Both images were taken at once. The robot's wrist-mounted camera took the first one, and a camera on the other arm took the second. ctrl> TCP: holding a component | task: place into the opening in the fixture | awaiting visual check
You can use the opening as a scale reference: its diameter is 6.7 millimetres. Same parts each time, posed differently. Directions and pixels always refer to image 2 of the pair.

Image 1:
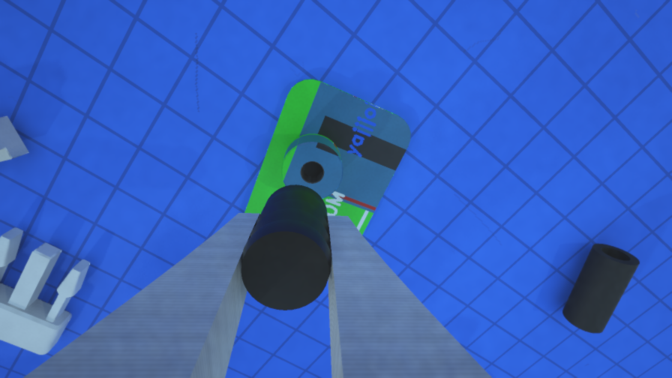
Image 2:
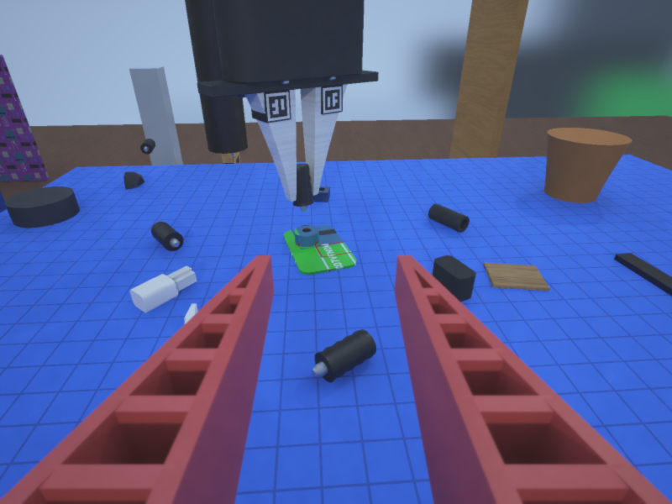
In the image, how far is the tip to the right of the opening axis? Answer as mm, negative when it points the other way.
-1.2
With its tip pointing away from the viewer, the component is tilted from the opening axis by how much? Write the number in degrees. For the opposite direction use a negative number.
-6
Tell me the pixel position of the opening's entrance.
(306, 230)
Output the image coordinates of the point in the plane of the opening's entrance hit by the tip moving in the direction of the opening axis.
(305, 233)
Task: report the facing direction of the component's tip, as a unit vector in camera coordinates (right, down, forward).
[0.09, 0.92, 0.39]

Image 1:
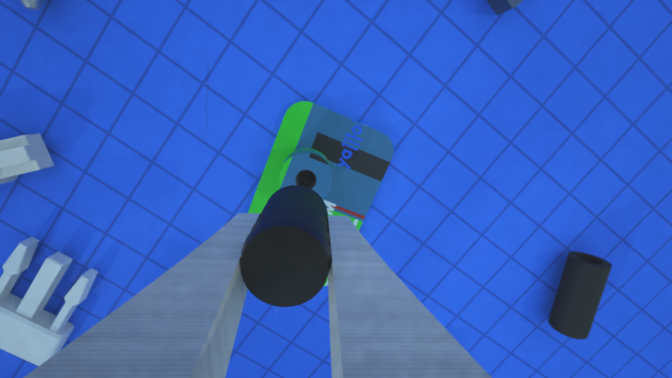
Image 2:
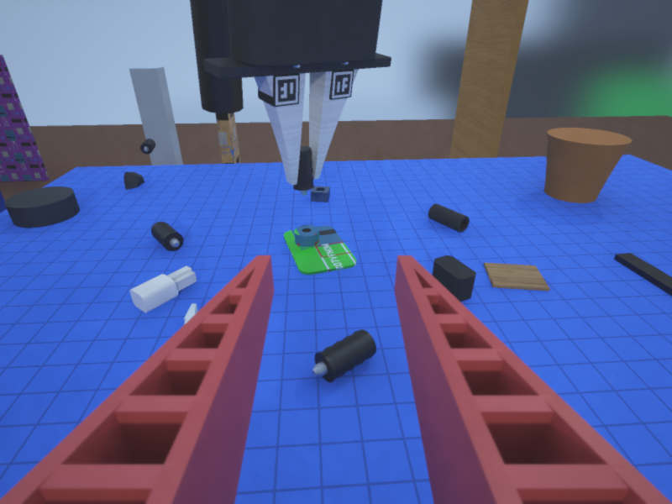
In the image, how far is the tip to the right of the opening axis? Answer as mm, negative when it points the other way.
-0.7
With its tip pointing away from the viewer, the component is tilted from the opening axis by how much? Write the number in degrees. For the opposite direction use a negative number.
-1
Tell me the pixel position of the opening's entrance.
(306, 230)
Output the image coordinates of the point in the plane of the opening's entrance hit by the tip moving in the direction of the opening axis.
(305, 231)
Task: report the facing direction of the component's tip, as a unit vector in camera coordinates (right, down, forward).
[0.03, 0.88, 0.47]

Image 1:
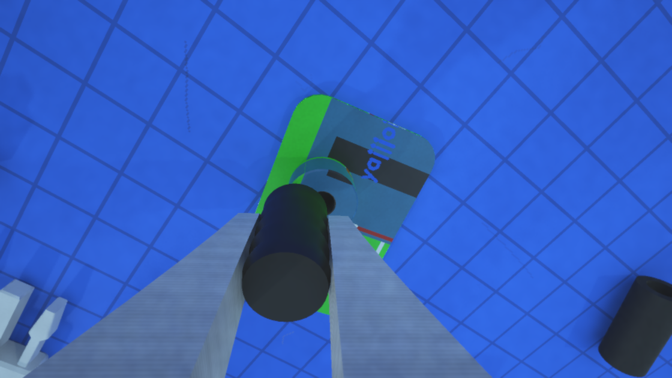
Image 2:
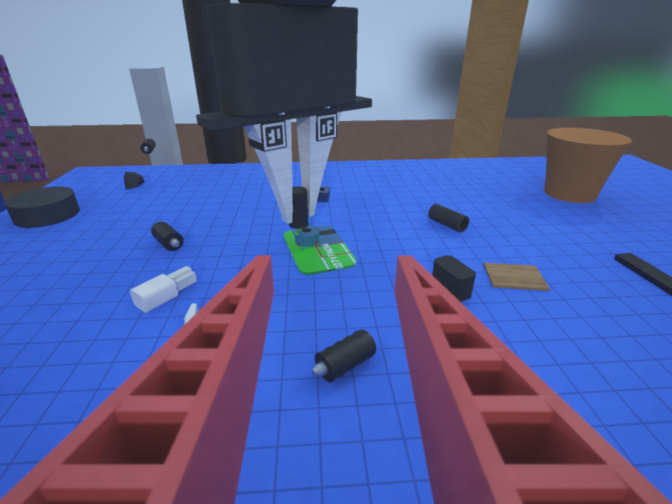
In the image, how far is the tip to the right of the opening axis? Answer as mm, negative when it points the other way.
-5.7
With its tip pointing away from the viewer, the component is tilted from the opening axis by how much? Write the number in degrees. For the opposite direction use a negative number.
0
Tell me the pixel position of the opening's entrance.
(306, 230)
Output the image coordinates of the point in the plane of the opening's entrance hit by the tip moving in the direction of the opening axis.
(299, 232)
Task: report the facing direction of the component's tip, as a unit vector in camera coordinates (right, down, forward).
[0.00, 0.87, 0.49]

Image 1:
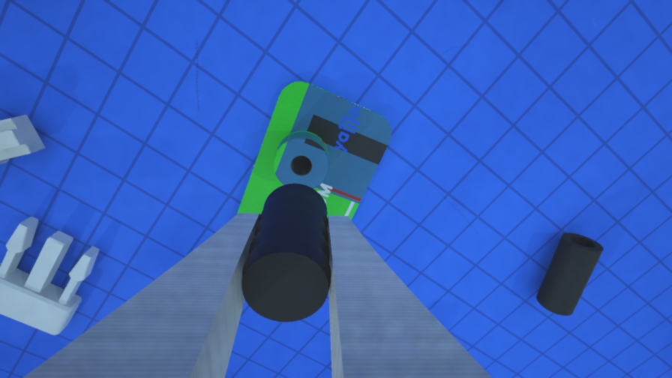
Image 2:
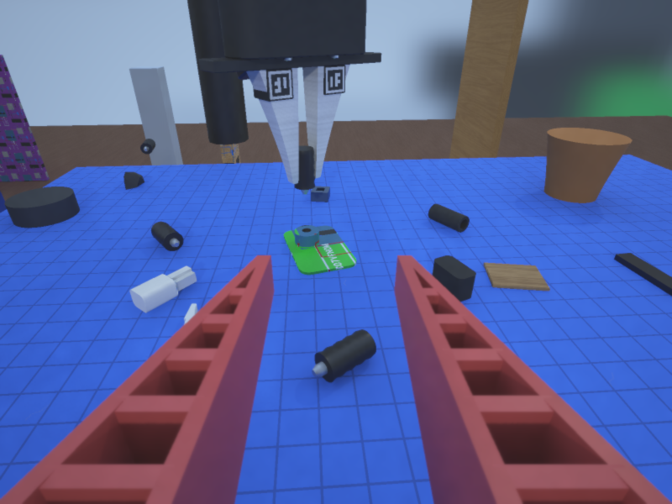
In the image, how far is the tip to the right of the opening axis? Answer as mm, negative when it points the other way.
0.0
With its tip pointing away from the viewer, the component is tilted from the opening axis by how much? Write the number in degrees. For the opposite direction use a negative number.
0
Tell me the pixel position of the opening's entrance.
(306, 230)
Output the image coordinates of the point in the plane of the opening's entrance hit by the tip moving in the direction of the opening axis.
(306, 230)
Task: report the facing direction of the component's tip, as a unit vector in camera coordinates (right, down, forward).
[0.00, 0.87, 0.49]

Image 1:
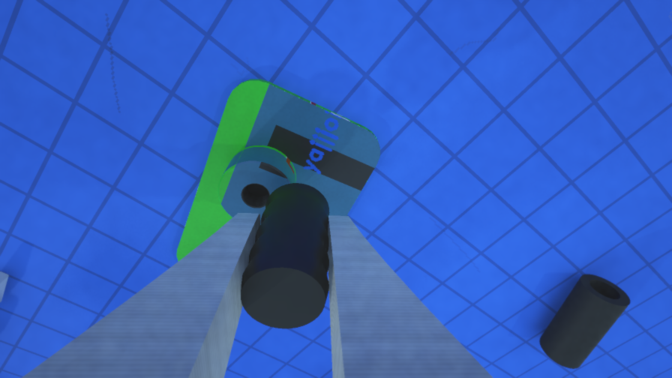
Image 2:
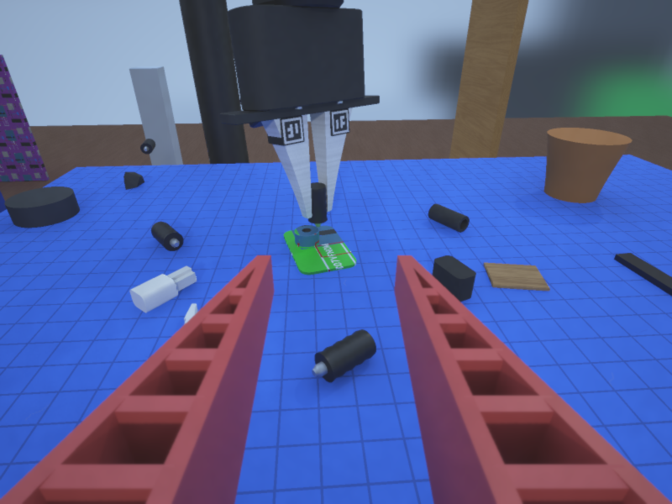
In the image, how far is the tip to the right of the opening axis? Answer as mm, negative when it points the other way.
8.9
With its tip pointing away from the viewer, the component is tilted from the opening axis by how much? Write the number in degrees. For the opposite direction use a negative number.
1
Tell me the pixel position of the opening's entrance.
(306, 230)
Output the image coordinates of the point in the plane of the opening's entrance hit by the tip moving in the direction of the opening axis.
(318, 226)
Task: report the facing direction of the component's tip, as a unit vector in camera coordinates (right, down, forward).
[0.02, 0.86, 0.50]
